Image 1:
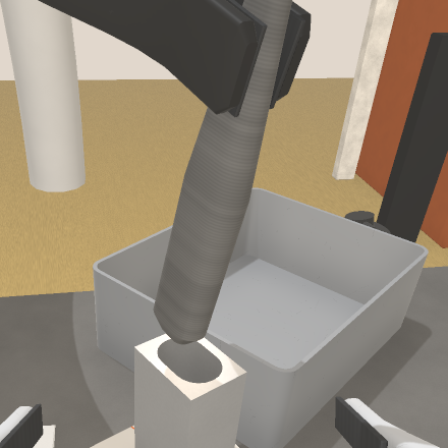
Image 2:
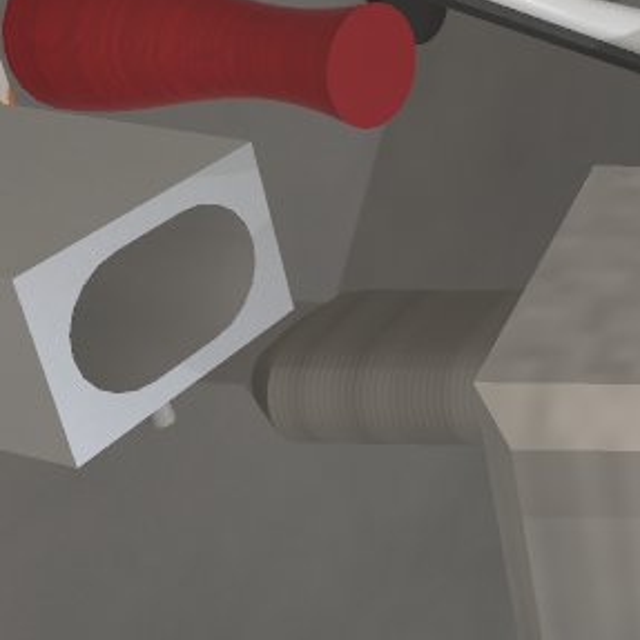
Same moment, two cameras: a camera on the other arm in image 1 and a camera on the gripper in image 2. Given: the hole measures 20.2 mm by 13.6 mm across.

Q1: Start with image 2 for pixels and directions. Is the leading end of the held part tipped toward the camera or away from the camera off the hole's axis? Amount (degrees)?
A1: Toward, 2.5 deg

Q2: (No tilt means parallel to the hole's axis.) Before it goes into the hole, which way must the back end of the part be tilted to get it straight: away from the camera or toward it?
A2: The back end must be tilted 2.5° toward the camera.

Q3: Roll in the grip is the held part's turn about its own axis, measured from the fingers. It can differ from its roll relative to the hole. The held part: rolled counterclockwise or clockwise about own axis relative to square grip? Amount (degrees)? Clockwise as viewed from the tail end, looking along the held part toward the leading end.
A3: Clockwise, 0.6 deg

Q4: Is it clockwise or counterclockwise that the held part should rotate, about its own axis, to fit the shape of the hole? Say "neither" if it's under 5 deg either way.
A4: neither

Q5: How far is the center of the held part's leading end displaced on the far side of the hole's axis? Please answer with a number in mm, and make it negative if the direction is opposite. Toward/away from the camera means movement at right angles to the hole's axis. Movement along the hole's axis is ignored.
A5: 3.5

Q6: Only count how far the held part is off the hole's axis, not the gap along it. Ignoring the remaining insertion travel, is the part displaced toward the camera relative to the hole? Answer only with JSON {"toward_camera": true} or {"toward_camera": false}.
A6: {"toward_camera": false}

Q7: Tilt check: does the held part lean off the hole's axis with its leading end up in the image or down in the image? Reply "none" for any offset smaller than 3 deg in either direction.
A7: Down
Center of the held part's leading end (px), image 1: (176,332)
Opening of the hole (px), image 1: (189,359)
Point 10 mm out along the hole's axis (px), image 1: (191,329)
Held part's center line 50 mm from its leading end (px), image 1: (229,140)
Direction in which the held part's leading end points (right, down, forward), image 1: [-0.20, 0.73, 0.65]
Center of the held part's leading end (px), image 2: (286,364)
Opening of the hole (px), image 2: (169,295)
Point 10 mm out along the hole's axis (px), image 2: (259,313)
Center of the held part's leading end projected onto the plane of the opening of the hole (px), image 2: (184,343)
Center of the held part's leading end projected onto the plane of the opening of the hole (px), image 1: (174,366)

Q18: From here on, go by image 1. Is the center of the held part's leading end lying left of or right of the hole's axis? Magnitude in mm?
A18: Left, 3.9 mm

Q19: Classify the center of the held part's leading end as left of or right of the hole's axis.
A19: Left
